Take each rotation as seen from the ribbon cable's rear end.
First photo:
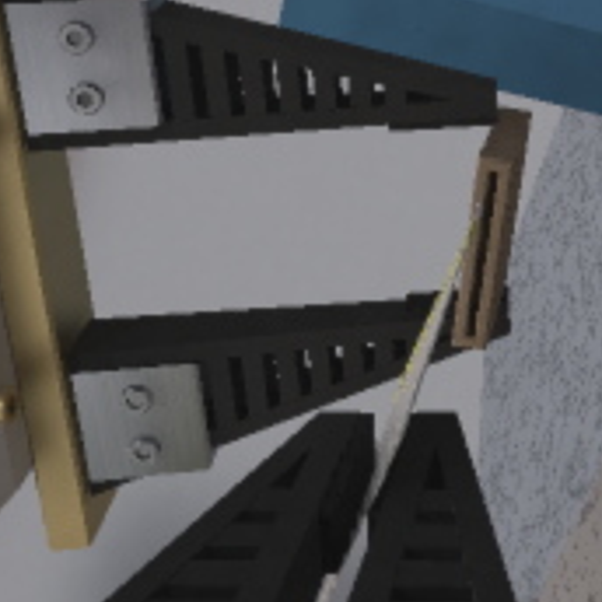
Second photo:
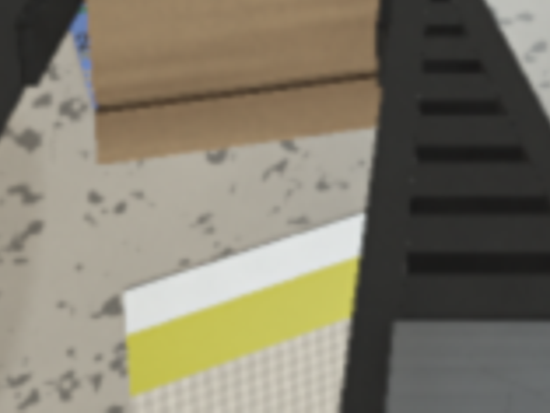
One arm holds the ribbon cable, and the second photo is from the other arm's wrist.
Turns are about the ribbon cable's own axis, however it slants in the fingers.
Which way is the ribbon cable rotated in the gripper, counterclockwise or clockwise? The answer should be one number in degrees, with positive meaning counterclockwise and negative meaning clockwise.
-24
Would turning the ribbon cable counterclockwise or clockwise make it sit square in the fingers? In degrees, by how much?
counterclockwise, 24°
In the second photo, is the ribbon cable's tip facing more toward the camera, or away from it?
toward
